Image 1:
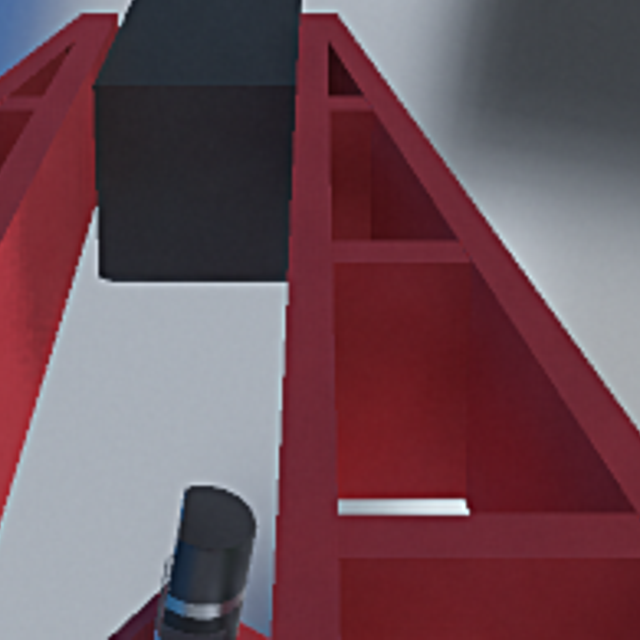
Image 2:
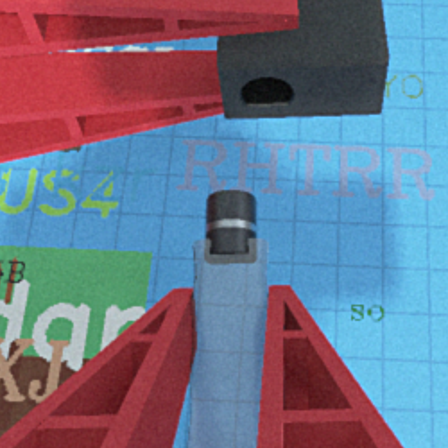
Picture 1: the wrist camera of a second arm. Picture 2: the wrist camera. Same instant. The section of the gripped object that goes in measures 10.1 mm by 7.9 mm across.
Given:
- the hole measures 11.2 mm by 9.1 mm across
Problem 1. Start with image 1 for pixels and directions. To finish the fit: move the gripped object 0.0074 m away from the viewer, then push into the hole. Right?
No. Tilt the gripped object's back end 10 deg to the right, pivoting on its leading end. Then make that move, and push it straight in.
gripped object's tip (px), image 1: (209,516)
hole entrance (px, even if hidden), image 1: (205,239)
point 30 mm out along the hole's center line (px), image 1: (209,497)
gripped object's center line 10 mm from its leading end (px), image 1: (193,601)
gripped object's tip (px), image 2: (231,198)
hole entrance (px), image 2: (266,95)
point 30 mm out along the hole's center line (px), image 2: (268,213)
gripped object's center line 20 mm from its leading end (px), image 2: (230,297)
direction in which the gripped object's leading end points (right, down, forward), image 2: [-0.02, -0.92, 0.39]
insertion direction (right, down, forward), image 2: [-0.03, -0.84, 0.55]
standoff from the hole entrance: 0.0266 m
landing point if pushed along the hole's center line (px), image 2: (232,94)
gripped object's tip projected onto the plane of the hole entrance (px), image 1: (204,274)
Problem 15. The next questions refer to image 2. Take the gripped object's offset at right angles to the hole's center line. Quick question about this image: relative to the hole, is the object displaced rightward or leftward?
It's displaced leftward.
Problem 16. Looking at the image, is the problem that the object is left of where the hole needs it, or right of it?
It's left of it.
